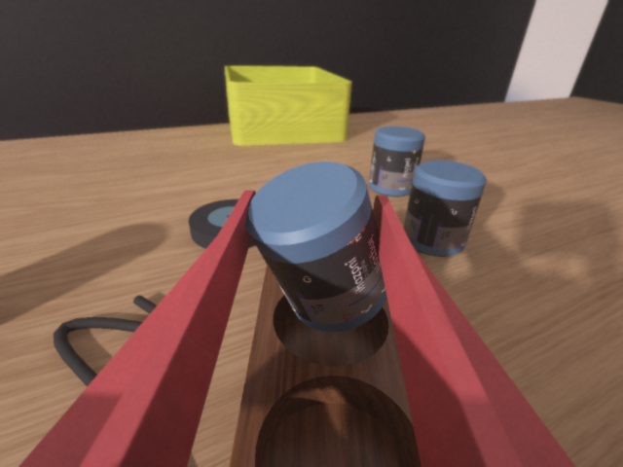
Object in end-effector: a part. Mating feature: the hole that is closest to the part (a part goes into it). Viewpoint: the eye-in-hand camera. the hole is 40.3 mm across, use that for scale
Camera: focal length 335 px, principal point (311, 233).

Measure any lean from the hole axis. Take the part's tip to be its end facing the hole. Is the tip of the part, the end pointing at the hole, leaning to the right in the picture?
Yes
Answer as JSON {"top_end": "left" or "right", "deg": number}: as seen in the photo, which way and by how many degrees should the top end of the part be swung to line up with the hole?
{"top_end": "right", "deg": 18}
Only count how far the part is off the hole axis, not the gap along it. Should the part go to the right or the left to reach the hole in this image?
The left
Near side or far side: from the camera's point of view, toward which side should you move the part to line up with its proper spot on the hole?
Near side
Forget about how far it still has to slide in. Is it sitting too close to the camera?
No
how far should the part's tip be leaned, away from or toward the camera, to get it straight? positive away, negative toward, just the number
-12°
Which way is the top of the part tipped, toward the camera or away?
toward
